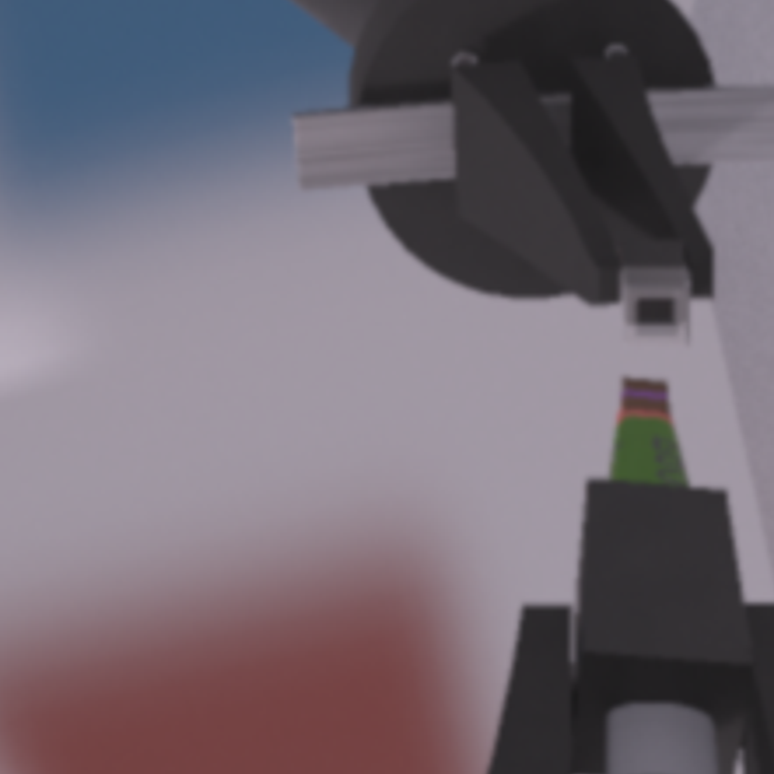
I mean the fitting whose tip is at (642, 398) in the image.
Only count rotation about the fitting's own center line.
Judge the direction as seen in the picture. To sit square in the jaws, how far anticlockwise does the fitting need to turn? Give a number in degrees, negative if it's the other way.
5
